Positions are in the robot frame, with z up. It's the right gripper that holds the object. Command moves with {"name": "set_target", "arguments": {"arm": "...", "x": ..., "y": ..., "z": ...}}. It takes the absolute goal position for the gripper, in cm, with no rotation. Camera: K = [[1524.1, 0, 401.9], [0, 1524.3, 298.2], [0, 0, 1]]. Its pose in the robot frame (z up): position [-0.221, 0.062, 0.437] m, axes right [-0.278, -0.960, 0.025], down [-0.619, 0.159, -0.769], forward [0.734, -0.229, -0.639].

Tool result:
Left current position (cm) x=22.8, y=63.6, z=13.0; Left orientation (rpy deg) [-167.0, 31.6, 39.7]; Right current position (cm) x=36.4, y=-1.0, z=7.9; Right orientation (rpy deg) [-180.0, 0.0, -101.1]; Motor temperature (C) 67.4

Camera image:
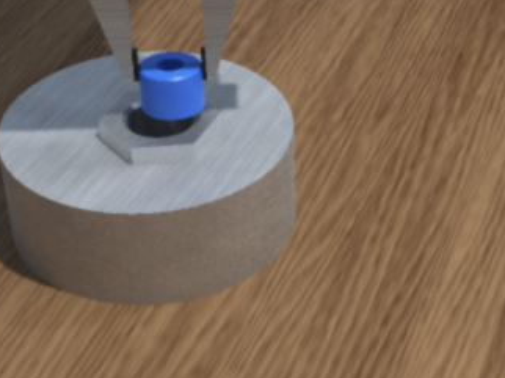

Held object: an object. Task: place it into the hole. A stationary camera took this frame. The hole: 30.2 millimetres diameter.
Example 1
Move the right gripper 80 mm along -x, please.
{"name": "set_target", "arguments": {"arm": "right", "x": 28.4, "y": -1.0, "z": 7.9}}
